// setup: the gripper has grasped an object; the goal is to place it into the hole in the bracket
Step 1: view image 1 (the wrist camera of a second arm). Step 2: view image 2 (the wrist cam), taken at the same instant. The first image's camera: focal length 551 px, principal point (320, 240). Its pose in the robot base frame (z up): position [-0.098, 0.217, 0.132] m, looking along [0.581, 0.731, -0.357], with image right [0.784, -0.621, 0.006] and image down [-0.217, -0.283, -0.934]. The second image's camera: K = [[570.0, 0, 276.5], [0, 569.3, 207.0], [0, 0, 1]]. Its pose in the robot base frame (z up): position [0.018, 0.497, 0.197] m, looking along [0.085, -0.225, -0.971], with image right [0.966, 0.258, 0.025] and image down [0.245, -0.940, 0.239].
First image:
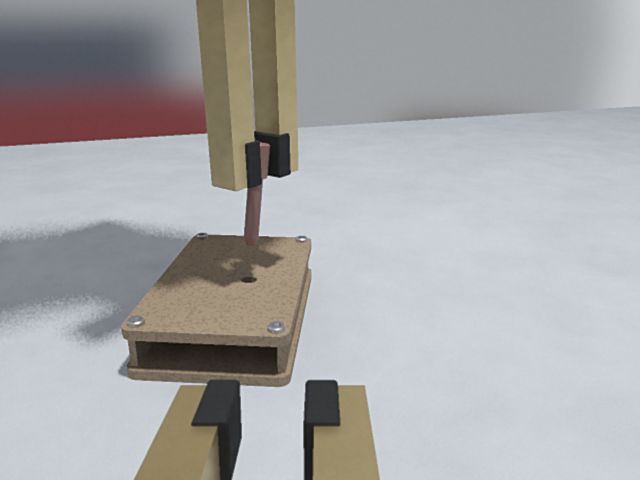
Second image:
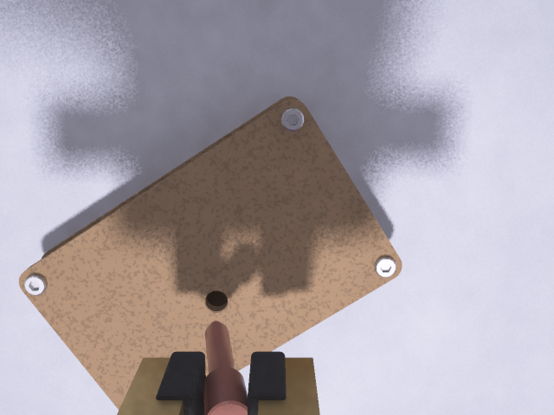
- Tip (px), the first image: (250, 244)
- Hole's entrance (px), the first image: (248, 279)
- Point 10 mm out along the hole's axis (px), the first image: (248, 259)
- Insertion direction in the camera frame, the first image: [-0.01, 0.93, 0.36]
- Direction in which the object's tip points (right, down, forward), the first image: [-0.10, 0.96, 0.26]
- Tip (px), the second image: (215, 327)
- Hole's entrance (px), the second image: (216, 301)
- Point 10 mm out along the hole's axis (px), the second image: (213, 314)
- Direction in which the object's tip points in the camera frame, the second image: [-0.16, -0.25, 0.95]
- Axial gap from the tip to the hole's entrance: 17 mm
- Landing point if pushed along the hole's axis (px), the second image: (220, 303)
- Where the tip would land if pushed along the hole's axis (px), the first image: (252, 279)
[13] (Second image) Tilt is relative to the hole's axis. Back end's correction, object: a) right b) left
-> b
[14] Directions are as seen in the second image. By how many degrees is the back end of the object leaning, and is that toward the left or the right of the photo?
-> 8°, toward the right.
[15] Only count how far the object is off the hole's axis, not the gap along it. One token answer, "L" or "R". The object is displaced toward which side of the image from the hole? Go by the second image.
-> R
